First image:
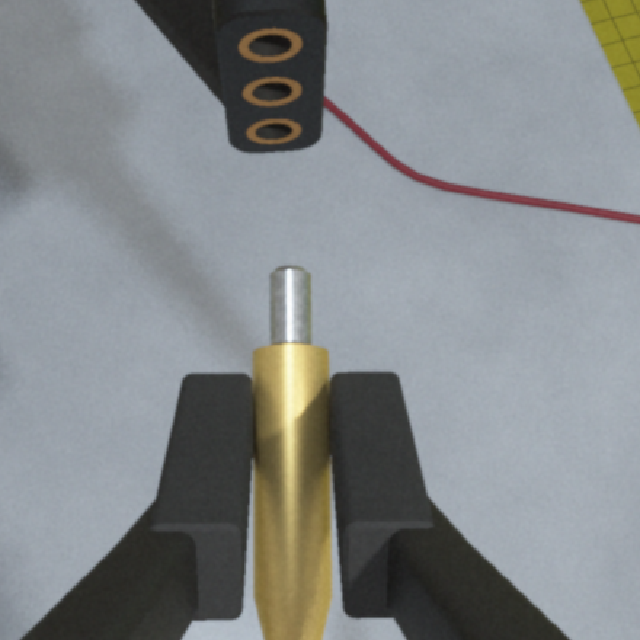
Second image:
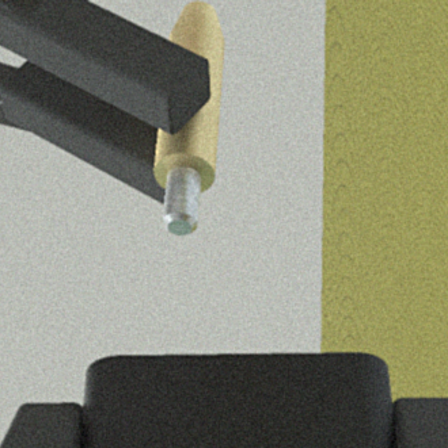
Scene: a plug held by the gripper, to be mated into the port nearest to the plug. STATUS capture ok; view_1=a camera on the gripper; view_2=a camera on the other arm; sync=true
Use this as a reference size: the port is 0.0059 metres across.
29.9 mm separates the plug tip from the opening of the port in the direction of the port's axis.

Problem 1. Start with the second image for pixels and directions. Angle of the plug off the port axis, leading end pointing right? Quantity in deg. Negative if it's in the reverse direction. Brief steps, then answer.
Leading end at [179, 227]
30 mm back along its center line: [192, 90]
If it were straight, that would be at [183, 100]
The difference has a component of 8.5 px right
At about 5.87 px/mm, that's 8.5 / 5.87 = 1.4 mm
Its back end leans asin(1.4 / 30) = 3° that way, so its leading end points left
Answer: -3

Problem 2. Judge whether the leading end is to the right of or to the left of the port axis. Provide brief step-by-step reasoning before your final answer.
Leading end at [179, 227], port at [145, 383]
Gap along the axis ≈ 29.9 mm
Pushed straight in, it lands at [175, 383]
Its miss has a component of 29.9 px right
Scale that way ≈ 7.2 px/mm
Offset = 29.9 / 7.2 = 4.2 mm
Answer: Right

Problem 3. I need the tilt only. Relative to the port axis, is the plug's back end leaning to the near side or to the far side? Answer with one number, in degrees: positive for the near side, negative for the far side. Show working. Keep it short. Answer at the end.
Leading end at [179, 227]
30 mm back along its center line: [192, 90]
If it were straight, that would be at [183, 100]
The difference has a component of 11.1 px to the near side
At about 4.66 px/mm, that's 11.1 / 4.66 = 2.4 mm
Its back end leans asin(2.4 / 30) = 5° that way, so its leading end points to the far side
Answer: 5
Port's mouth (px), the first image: [270, 45]
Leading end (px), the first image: [290, 269]
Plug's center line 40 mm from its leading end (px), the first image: [292, 580]
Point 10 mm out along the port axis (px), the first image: [276, 114]
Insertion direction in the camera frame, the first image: [-0.09, -0.97, 0.22]
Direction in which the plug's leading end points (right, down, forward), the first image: [-0.01, -0.99, 0.17]
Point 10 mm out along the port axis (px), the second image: [148, 327]
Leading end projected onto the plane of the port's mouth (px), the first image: [271, 61]
